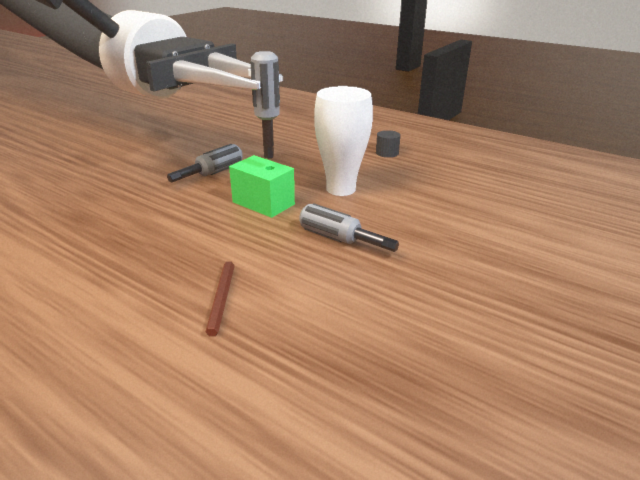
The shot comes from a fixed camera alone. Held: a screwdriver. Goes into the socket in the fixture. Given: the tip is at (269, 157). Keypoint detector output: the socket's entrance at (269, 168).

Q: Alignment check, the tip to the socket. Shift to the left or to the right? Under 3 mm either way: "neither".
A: neither
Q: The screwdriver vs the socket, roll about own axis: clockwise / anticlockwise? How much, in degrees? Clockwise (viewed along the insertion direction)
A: Can't tell exactly from this view: somewhere between 17 degrees clockwise and 28 degrees anticlockwise. I'd look again from closer, or from another side.
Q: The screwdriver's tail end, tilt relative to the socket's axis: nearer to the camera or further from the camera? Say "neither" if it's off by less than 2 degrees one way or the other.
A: neither
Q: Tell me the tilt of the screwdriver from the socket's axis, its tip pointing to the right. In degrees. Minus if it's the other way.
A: 0
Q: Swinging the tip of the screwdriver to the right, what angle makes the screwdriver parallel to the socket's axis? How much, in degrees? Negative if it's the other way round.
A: 0
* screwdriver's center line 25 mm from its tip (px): (267, 127)
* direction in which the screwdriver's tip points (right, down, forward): [0.00, 0.85, 0.53]
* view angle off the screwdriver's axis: 67 degrees
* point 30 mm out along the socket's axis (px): (268, 132)
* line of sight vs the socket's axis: 66 degrees
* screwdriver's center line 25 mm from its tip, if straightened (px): (267, 127)
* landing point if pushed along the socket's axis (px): (269, 168)
